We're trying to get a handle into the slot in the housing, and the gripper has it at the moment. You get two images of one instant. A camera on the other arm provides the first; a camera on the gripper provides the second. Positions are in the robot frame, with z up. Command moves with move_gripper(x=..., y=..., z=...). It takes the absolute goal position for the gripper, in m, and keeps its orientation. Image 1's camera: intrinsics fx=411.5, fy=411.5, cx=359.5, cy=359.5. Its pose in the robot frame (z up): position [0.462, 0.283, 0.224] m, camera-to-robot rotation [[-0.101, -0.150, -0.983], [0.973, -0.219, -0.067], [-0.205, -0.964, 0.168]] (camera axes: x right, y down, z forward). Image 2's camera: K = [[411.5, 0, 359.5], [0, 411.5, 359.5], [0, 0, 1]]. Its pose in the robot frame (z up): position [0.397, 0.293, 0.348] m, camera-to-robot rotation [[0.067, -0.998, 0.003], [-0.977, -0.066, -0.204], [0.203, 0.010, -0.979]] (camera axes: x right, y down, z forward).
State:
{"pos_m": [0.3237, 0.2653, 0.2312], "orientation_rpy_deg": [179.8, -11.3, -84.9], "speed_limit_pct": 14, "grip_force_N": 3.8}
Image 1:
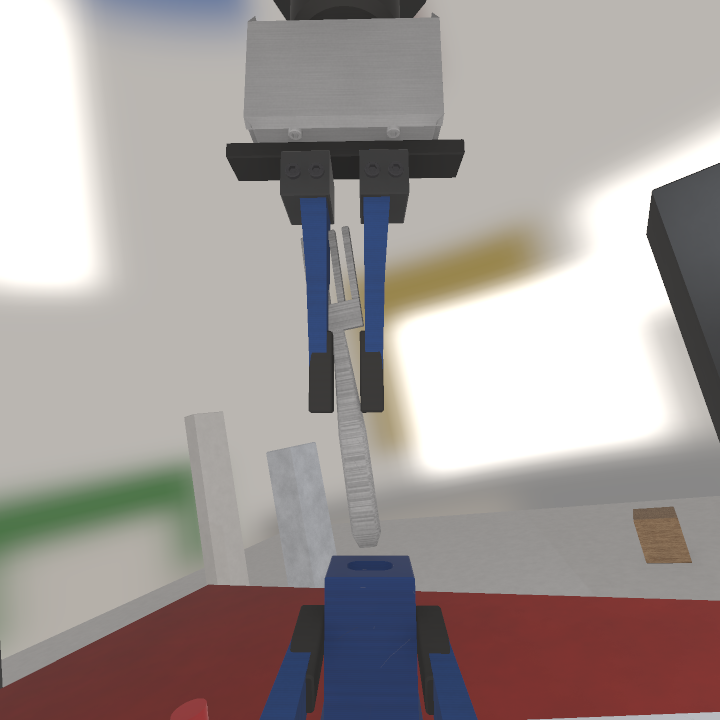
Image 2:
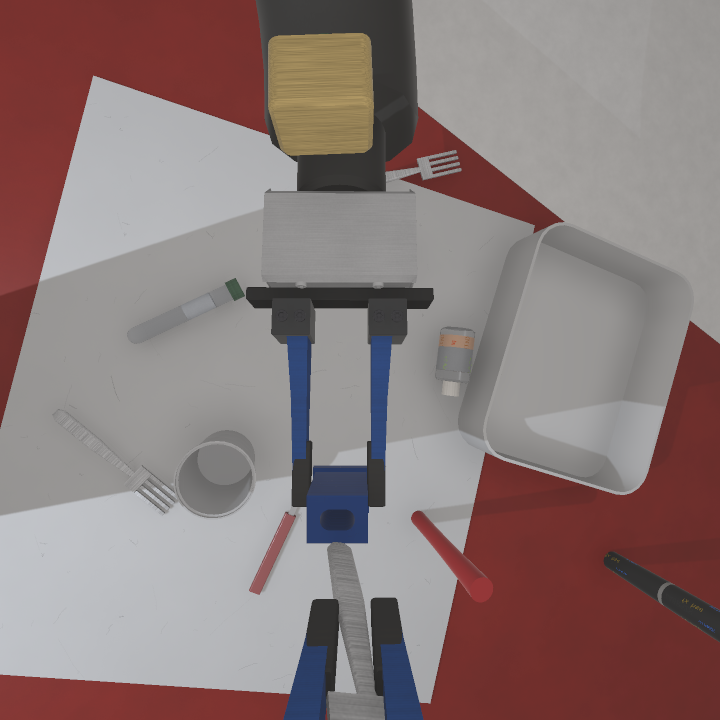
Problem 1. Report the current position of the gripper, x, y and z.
[0.3237, 0.2653, 0.2312]

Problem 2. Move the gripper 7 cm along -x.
move_gripper(x=0.2537, y=0.2653, z=0.2312)

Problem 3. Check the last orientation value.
[179.8, -11.3, -84.9]
